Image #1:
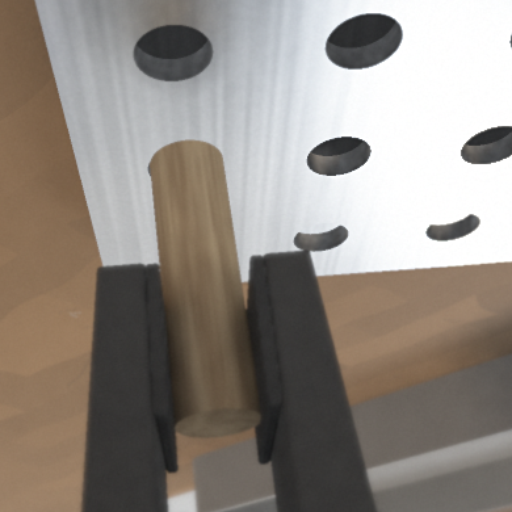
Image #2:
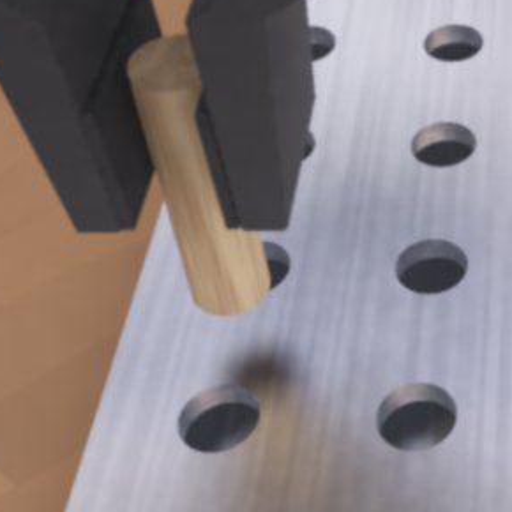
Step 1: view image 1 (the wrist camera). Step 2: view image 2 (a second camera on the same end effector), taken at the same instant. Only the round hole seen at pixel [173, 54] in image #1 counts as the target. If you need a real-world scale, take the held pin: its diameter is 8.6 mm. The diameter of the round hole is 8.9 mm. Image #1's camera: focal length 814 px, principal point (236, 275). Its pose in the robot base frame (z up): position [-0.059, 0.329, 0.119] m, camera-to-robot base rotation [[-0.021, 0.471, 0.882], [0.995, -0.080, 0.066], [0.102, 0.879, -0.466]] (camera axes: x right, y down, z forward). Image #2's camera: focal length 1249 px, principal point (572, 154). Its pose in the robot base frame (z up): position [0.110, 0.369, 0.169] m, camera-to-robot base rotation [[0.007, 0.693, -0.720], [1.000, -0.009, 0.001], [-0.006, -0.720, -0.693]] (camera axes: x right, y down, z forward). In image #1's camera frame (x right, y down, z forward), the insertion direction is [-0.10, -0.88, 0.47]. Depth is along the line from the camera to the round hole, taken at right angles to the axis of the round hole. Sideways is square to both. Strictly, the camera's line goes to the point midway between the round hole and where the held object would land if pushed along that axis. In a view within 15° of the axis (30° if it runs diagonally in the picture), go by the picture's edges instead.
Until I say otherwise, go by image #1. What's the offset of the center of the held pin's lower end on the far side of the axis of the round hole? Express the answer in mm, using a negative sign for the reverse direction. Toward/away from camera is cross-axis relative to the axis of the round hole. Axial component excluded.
9.6
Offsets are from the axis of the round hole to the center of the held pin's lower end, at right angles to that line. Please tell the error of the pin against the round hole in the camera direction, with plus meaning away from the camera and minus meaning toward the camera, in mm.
+9.6 mm
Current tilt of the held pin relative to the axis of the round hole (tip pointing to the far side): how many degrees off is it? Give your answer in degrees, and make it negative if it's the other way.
1
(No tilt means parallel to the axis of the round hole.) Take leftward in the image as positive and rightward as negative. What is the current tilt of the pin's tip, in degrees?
2°
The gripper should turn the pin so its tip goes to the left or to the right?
So the tip goes to the right.
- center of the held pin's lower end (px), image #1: (186, 163)
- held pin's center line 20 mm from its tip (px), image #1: (205, 315)
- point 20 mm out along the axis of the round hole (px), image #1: (186, 204)
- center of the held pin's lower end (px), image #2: (230, 286)
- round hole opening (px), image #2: (253, 267)
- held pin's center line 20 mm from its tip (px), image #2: (197, 155)
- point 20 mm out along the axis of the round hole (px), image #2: (220, 148)
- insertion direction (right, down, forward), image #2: [0.01, 0.72, 0.69]
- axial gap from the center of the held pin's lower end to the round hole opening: 8.0 mm
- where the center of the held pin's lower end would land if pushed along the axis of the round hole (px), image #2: (244, 330)
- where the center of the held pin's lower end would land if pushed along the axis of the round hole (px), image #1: (181, 110)
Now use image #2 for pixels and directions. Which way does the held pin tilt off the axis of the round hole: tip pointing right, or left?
left
